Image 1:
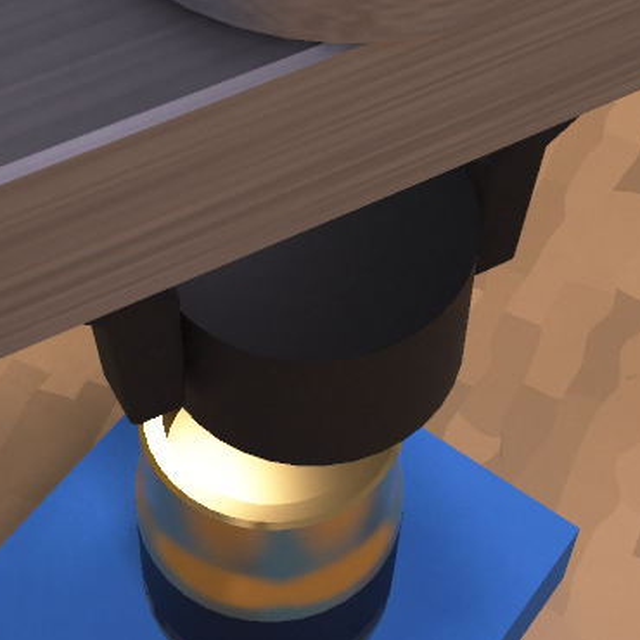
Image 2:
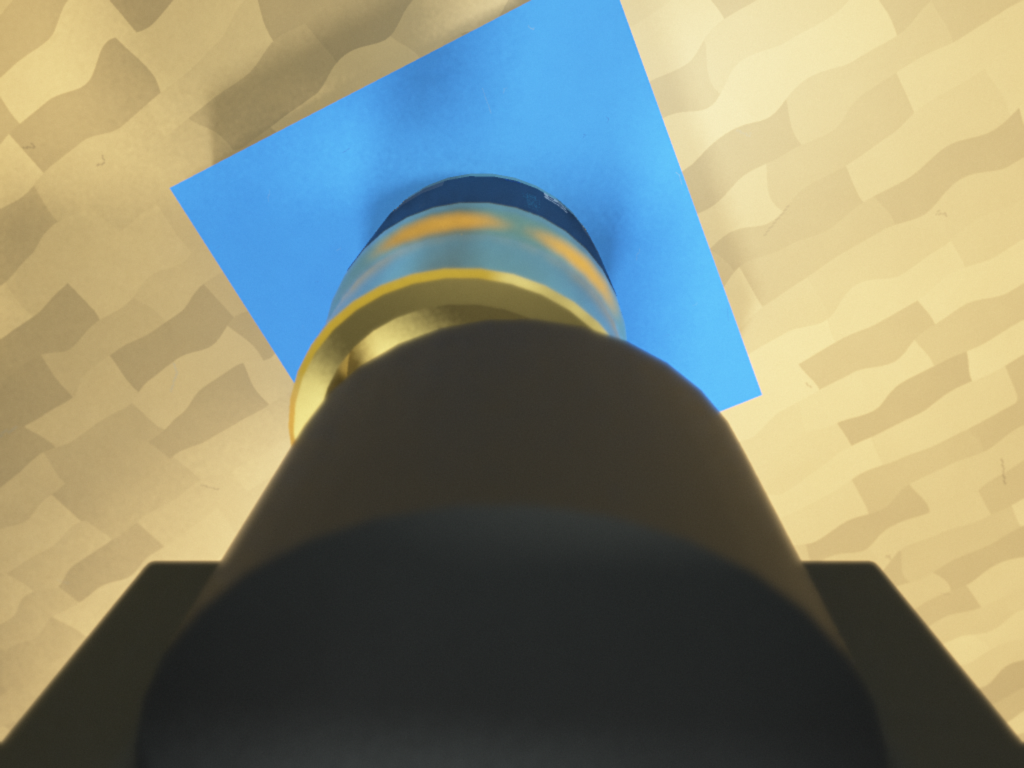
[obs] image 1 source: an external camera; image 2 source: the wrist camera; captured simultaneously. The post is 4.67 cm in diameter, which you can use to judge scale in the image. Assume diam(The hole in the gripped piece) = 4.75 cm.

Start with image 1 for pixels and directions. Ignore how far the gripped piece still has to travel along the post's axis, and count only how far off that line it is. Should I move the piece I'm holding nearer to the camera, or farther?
I should move it nearer.

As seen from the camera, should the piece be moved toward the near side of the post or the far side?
near

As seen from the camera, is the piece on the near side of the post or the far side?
far

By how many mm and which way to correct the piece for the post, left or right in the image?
6.1 mm left

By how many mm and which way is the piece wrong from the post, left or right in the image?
6.1 mm right

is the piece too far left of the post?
no
